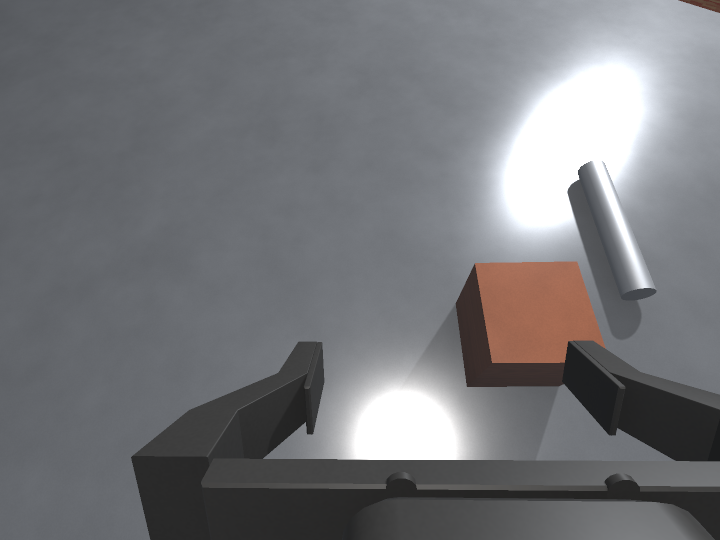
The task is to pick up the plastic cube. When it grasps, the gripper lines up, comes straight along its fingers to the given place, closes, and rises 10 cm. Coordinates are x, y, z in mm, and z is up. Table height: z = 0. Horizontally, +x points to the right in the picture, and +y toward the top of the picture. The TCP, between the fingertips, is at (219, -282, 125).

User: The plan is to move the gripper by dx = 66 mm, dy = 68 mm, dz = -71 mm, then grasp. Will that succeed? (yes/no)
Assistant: yes

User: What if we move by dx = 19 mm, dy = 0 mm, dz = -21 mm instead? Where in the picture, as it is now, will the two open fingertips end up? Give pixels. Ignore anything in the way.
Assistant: (384, 377) and (592, 376)

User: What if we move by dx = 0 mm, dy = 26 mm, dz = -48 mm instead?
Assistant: (339, 333) and (500, 332)
